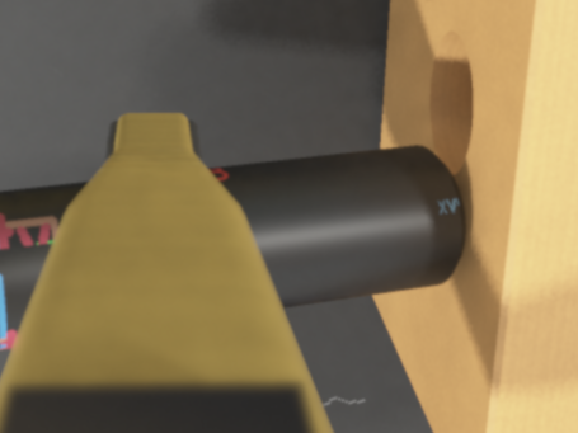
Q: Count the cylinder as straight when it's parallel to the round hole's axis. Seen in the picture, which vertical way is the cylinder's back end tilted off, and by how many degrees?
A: Down, 5°

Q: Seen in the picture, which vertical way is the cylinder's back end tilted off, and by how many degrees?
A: Down, 5°

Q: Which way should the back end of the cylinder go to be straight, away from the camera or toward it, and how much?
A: Away from the camera, 13 degrees.

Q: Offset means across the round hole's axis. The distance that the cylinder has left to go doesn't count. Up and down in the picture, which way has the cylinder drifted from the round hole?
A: Down

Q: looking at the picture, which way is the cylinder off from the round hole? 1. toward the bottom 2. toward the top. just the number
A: 1

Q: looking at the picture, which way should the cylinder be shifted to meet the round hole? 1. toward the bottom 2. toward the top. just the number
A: 2

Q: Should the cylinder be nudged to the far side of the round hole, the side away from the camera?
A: Yes
